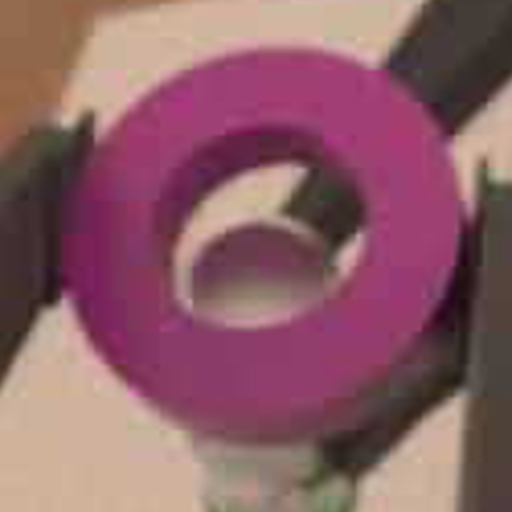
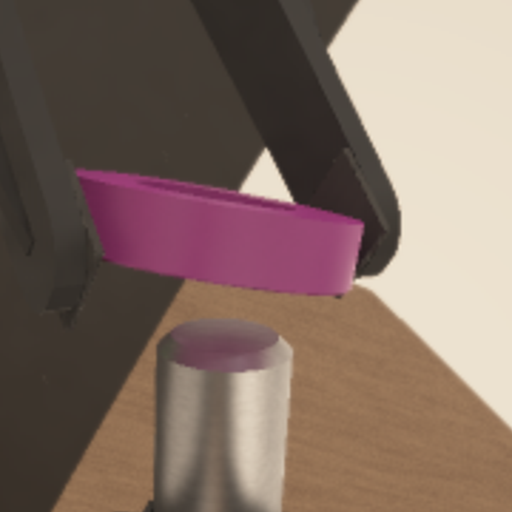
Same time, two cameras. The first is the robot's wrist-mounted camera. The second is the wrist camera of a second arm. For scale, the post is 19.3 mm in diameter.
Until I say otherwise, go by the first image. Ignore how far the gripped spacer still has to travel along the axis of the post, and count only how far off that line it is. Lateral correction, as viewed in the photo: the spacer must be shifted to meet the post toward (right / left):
Left
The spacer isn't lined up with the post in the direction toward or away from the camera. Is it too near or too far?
Too near
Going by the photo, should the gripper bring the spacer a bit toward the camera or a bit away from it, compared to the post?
A bit away from the camera, 3 mm.
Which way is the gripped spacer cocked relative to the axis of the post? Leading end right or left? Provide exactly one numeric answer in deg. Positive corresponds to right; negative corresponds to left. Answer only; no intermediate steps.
11
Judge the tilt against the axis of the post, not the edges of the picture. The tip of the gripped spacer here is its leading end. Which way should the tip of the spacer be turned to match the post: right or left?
Left
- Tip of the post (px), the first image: (257, 282)
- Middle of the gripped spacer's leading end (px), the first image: (277, 261)
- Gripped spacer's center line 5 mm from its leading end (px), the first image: (266, 241)
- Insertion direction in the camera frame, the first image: [-0.03, 0.56, 0.83]
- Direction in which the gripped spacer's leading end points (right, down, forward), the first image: [0.17, 0.51, 0.84]
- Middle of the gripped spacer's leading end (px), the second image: (202, 262)
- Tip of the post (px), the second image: (225, 334)
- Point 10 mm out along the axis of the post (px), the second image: (228, 266)
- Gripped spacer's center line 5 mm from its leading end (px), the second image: (209, 226)
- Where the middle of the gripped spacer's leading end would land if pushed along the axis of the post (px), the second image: (199, 332)
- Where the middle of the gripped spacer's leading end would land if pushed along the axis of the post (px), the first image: (280, 302)
